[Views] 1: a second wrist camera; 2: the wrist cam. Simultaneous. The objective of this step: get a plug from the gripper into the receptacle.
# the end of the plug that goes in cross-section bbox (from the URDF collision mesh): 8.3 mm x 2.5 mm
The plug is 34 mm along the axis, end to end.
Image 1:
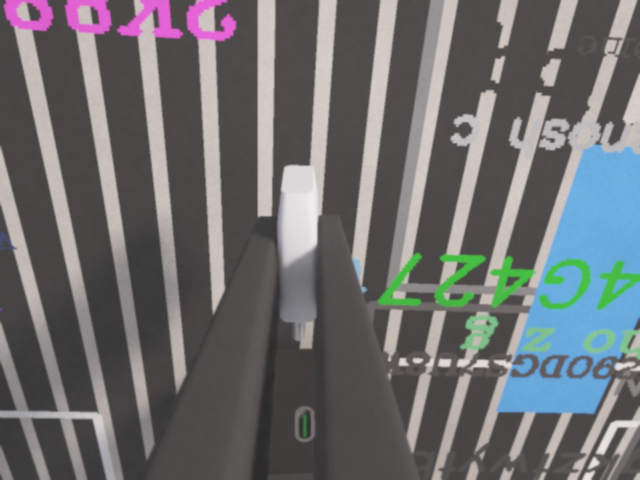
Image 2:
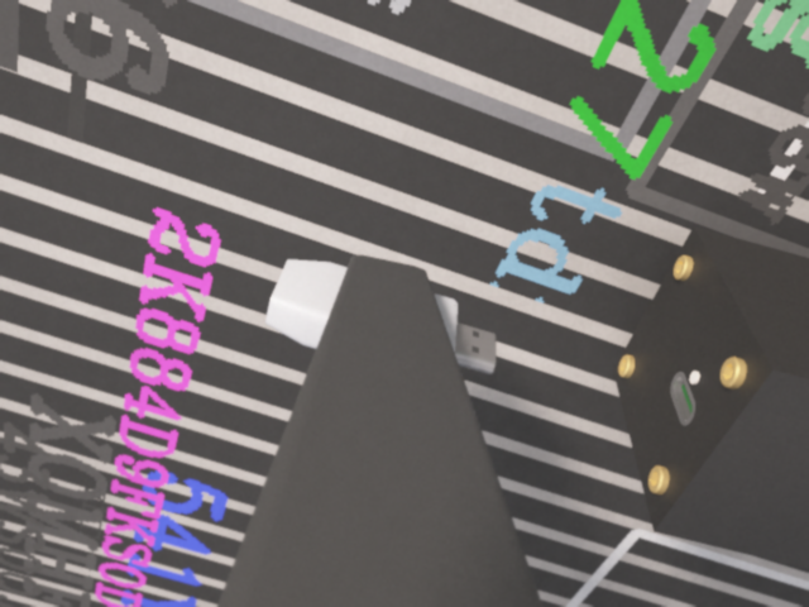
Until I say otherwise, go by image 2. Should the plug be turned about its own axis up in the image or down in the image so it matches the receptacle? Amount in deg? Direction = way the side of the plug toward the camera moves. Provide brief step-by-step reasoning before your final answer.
Across its leading end, its midline runs from (490, 359) to (496, 348)
Matched to the receptacle, that would run from (490, 360) to (496, 347)
So it's rolled about 2° down in the image
Answer: Up, 2 degrees
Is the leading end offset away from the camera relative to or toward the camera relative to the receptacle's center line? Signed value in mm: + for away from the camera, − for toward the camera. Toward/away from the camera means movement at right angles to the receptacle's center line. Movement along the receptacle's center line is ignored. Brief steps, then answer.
Image 2: leading end at (493, 354), receptacle at (682, 398)
Image 1: leading end at (299, 327), receptacle at (304, 423)
Let g be the gap along the axis, d the offset away from image 2's camera, and s the offset downward in image 2
s ≈ 0.7 mm
In image 2 it looks 26.9 mm out along the axis: 0.89 g + 0.45 d = 26.9
In image 1 it looks 0.0 mm across the axis (right is positive): -0.56 d - 0.83 s = 0.0
Solving: g = 30.7 mm, d = -1.0 mm
Answer: -1.0
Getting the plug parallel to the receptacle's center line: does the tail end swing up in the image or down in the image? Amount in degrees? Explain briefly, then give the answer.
Leading end at (493, 354)
30 mm back along its center line: (301, 297)
If it were straight, that would be at (299, 304)
The difference has a component of 6.5 px up in the image
At about 6.8 px/mm, that's 6.5 / 6.8 = 1.0 mm
Its tail end leans asin(1.0 / 30) = 2° that way, so its leading end points down in the image
Answer: Down, 2 degrees
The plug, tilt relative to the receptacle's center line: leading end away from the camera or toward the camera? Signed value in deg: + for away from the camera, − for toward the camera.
1
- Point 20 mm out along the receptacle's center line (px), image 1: (301, 361)
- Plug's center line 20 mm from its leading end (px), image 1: (298, 245)
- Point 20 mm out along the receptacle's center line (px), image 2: (560, 366)
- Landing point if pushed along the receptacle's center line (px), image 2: (685, 403)
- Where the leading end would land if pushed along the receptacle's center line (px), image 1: (305, 428)
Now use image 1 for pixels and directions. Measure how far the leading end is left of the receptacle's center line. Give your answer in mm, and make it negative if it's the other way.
-0.1
